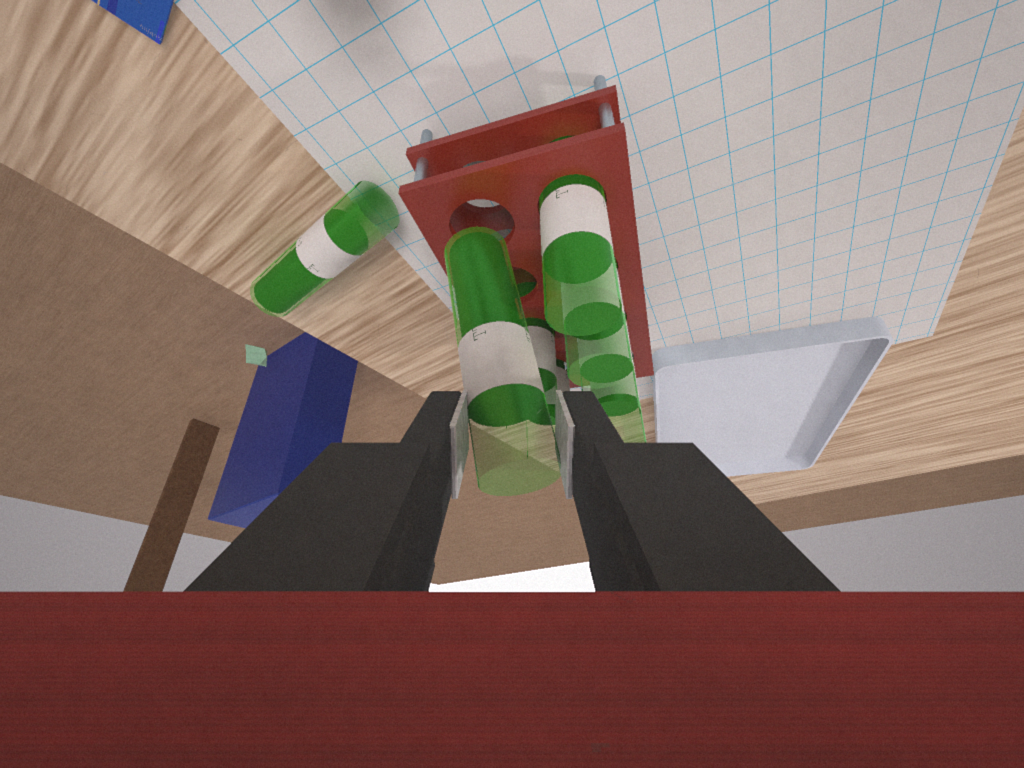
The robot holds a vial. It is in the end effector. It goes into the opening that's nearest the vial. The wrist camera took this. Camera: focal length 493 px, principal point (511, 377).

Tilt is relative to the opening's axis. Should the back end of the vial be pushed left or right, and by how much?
Left, 10°
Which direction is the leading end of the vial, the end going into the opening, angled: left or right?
left
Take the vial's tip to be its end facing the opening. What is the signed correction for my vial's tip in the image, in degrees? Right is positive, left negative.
10°
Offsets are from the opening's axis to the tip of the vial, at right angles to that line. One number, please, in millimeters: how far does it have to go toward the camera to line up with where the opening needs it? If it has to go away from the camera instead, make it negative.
+4 mm
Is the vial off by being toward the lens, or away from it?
Away from the lens, 4 mm.
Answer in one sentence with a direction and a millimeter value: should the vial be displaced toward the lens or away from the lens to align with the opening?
It should be displaced 4 mm toward the lens.
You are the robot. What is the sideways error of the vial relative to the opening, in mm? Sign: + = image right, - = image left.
-2 mm
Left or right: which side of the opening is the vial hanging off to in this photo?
left
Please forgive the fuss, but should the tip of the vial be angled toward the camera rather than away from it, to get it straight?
Yes
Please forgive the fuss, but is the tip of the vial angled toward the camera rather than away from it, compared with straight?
No
